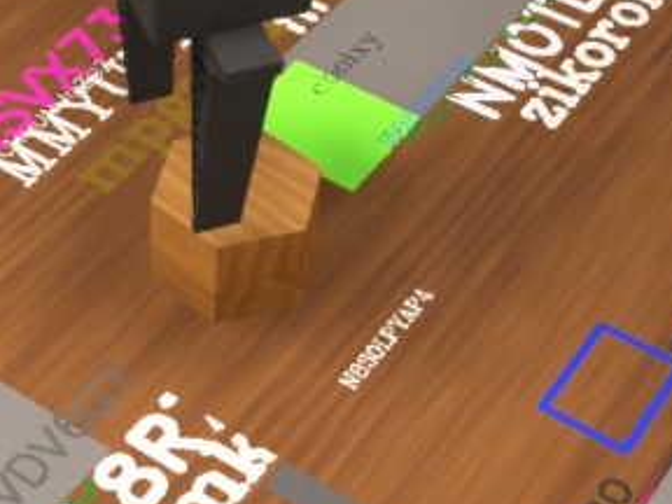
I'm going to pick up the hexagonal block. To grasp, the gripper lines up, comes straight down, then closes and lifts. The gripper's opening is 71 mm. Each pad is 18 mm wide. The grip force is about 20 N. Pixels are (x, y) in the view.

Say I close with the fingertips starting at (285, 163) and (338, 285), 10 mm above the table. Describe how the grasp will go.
It slips out as the fingers close.
